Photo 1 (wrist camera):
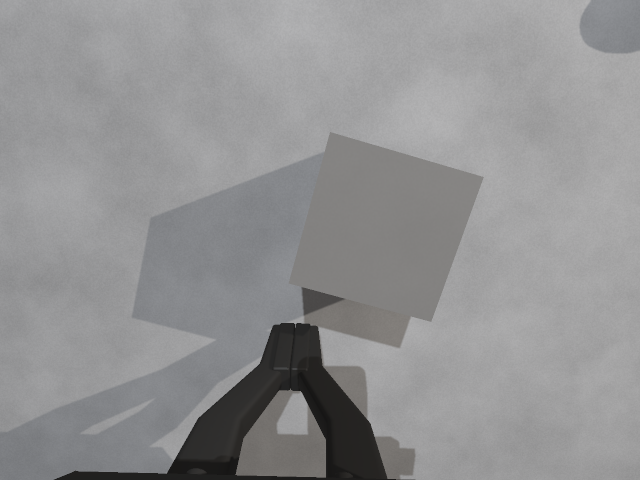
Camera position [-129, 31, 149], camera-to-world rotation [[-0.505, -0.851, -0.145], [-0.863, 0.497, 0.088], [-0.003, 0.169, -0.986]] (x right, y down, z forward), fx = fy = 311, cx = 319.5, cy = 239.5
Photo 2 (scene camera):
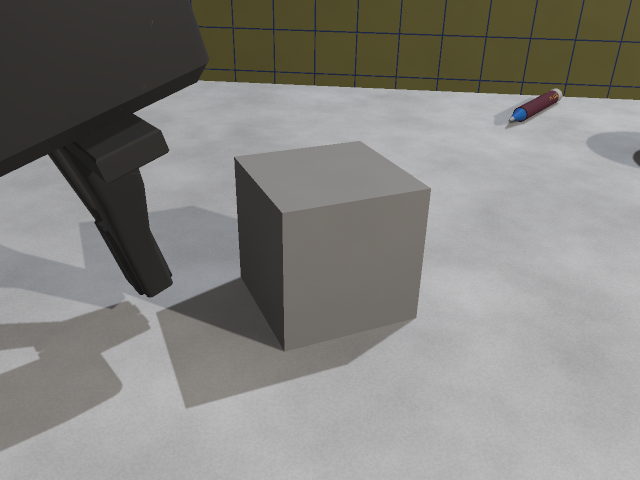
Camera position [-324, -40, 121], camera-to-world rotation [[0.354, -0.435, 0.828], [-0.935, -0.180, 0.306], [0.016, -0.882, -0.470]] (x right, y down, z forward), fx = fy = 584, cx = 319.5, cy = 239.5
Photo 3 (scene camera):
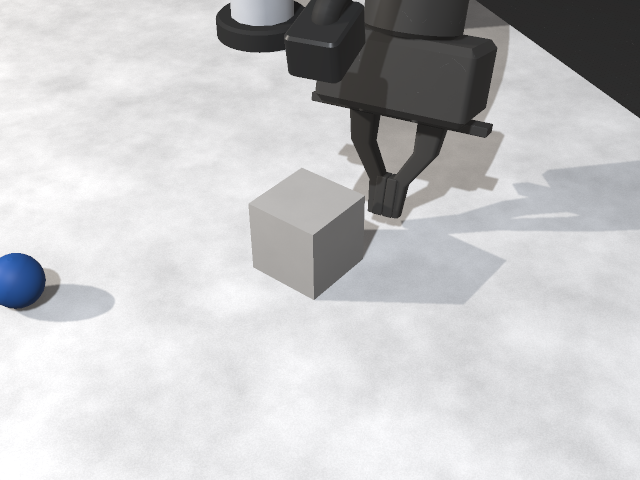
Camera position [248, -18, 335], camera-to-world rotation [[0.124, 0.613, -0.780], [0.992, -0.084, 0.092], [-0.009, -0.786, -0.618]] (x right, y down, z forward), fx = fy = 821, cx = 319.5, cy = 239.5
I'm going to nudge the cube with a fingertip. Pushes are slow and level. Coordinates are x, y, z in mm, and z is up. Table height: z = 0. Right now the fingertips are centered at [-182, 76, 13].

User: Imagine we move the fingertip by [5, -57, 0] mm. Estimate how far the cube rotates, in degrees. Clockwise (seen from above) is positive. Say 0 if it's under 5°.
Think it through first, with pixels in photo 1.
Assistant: The push goes from [295, 333] to [399, 264].
In photo 1, it goes mostly right.
The center of mass is at [370, 222]. Projected to the push's height, it's at [366, 219].
The push's line passes below the center of mass.
Pushing right, below the center of mass, turns it counterclockwise.
Answer: -28
